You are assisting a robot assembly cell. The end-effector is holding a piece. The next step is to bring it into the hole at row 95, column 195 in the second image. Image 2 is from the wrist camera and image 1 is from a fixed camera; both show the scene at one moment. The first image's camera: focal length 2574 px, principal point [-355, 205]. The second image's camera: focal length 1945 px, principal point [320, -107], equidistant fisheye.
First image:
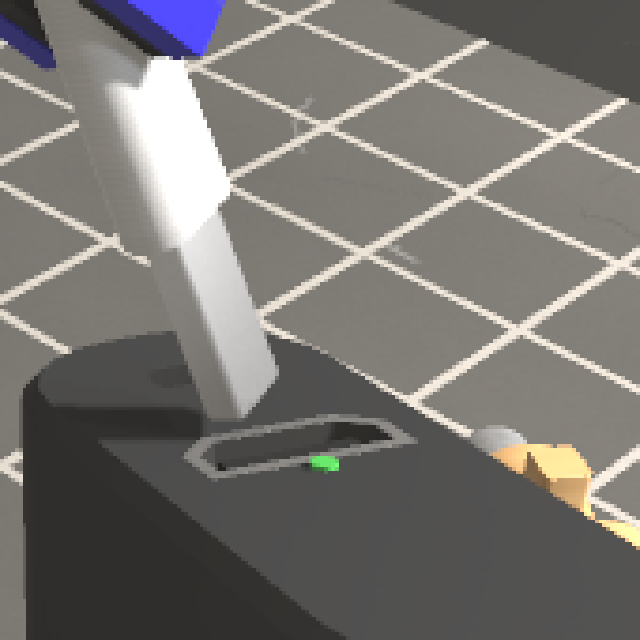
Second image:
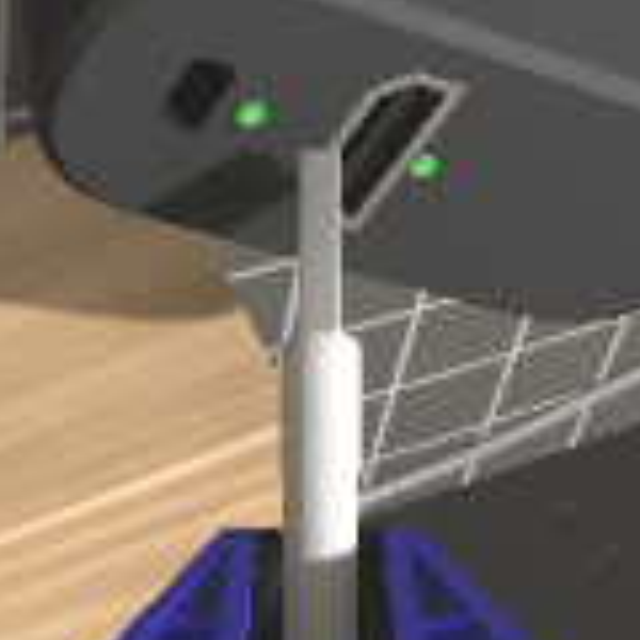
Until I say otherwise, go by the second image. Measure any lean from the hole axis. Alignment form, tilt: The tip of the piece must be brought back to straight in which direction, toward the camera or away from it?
The tip must be brought back 15° away from the camera.
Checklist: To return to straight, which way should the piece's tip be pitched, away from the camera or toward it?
The tip should be pitched 15° away from the camera.
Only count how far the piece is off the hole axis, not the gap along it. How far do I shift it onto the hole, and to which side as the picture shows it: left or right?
8 mm to the left
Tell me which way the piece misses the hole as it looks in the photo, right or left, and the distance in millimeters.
Right, 8 millimeters
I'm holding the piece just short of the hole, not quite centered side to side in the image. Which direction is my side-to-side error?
Rightward.
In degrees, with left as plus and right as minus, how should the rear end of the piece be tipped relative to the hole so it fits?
-13°
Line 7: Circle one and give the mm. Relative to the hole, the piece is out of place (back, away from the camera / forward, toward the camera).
Back, away from the camera, 8 mm
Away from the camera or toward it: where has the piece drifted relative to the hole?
Away from it
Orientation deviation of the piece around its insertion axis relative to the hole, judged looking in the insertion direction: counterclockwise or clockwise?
counterclockwise
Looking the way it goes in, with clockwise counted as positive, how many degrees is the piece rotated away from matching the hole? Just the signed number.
-32
